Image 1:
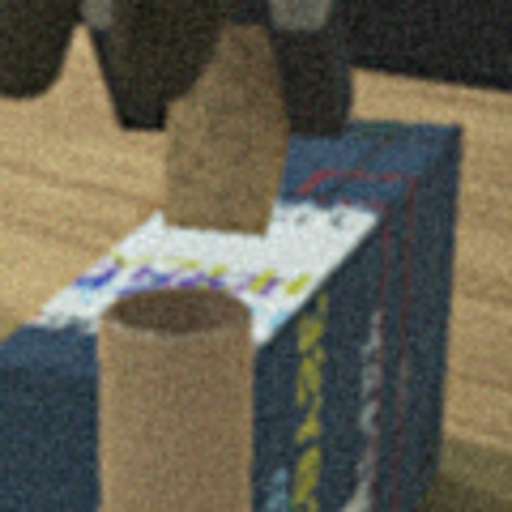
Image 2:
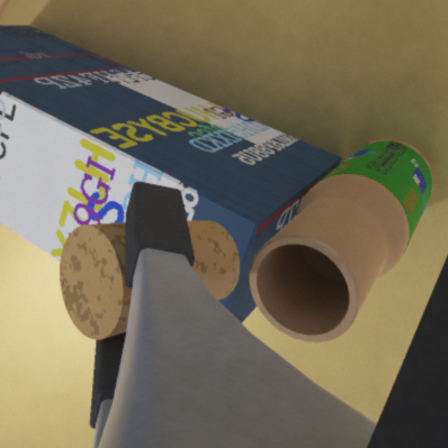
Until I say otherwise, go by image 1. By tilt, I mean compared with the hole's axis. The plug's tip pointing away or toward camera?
toward
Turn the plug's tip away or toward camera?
away
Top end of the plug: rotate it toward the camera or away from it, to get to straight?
Toward
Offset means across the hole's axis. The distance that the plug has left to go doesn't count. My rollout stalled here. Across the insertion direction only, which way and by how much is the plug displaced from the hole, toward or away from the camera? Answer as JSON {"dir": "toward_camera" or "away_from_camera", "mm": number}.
{"dir": "away_from_camera", "mm": 14}
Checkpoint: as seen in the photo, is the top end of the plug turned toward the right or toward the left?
right
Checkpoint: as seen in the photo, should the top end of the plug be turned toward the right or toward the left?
left
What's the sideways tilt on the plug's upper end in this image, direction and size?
Right, 7°
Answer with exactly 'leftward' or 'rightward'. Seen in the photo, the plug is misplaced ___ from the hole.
rightward
